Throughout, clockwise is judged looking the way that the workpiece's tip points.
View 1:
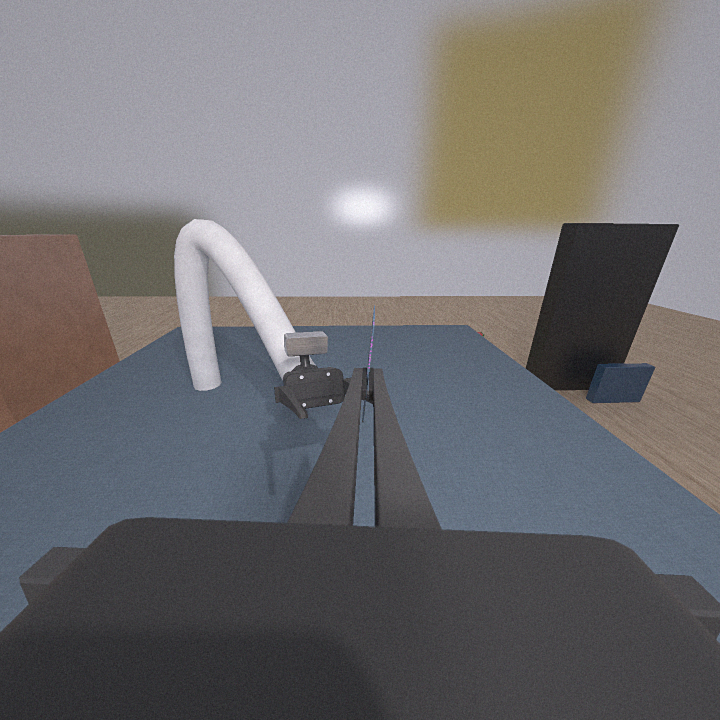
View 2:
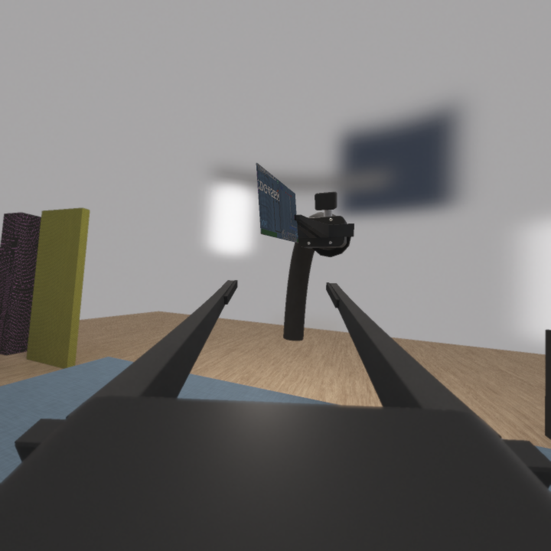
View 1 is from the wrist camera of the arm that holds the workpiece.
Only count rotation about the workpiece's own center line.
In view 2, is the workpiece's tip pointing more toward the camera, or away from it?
Toward

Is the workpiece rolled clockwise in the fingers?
Yes
